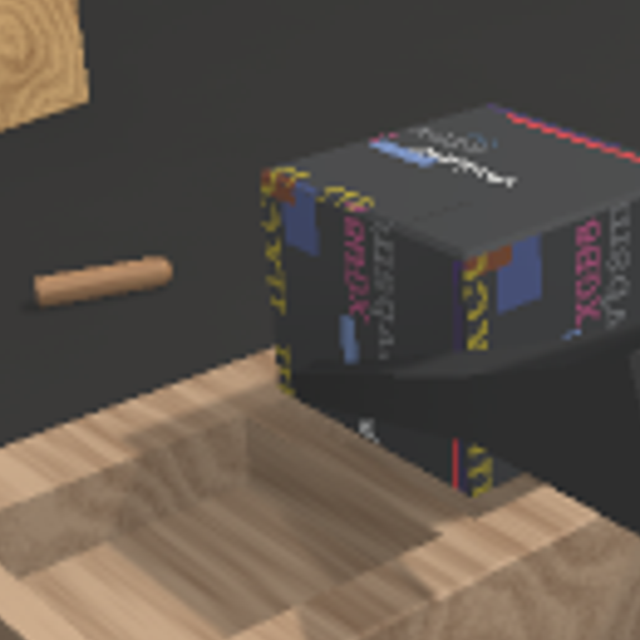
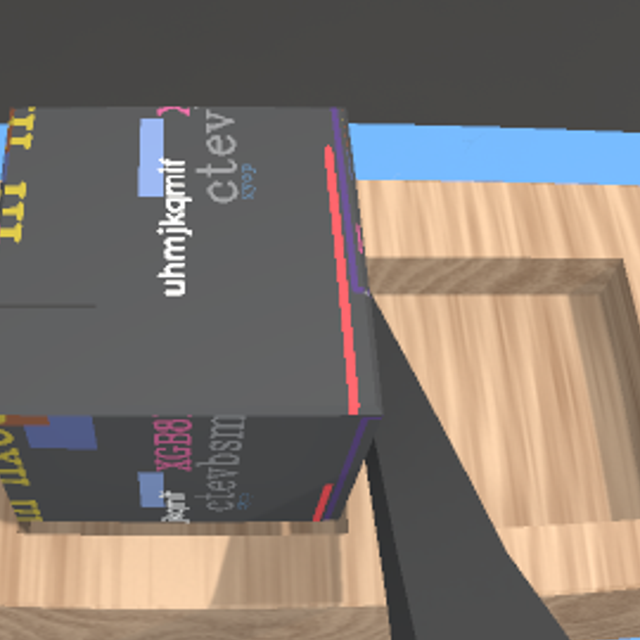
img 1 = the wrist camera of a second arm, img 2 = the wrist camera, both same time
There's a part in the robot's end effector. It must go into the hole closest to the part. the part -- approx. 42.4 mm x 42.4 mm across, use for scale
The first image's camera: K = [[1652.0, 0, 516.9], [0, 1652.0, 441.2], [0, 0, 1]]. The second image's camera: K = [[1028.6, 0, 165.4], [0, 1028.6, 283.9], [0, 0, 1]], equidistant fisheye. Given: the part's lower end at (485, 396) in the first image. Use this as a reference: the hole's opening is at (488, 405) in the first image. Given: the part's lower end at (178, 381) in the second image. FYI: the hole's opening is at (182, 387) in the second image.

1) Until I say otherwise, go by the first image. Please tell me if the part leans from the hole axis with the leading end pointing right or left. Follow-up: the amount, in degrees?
0 degrees

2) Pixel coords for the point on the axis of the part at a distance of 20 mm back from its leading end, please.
(482, 268)

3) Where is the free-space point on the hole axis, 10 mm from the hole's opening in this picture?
(487, 343)

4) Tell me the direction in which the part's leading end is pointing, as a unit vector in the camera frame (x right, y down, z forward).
[0.01, 0.88, 0.48]

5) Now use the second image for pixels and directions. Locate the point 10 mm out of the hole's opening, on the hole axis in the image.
(183, 353)

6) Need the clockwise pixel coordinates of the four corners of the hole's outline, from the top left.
(38, 256), (326, 256), (348, 533), (17, 533)

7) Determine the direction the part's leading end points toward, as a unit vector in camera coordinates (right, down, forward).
[0.01, 0.54, 0.84]

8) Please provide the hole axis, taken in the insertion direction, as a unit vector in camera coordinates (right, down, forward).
[0.01, 0.53, 0.85]

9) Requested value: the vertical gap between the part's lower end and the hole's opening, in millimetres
1.8

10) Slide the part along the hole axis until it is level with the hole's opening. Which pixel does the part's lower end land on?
(178, 387)

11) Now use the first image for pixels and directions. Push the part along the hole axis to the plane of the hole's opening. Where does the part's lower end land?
(485, 407)
